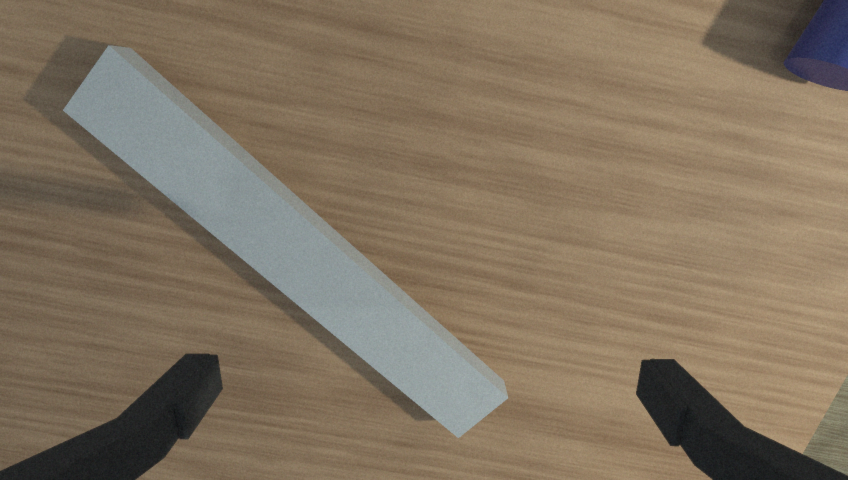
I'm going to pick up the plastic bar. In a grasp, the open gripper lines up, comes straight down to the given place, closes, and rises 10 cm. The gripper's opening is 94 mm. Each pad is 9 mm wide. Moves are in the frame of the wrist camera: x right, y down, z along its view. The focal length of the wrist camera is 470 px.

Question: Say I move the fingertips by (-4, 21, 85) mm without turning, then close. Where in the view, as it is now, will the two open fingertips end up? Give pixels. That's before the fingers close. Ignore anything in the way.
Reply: (301, 364) and (532, 367)

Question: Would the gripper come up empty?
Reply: Yes
